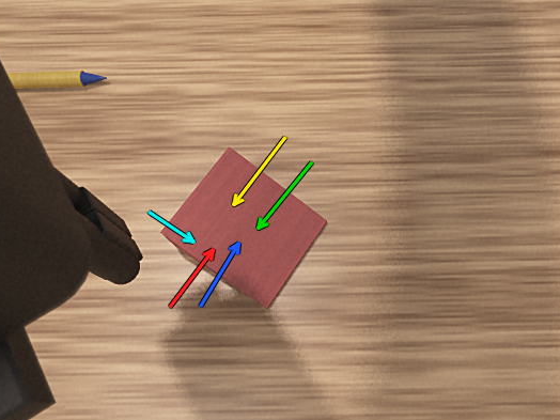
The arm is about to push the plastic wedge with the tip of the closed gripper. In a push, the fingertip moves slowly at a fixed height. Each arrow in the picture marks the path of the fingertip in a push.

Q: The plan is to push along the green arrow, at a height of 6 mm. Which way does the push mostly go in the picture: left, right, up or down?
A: down

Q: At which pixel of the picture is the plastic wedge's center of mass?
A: [237, 221]

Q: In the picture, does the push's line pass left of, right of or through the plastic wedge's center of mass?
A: Right of it

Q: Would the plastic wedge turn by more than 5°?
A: Yes.
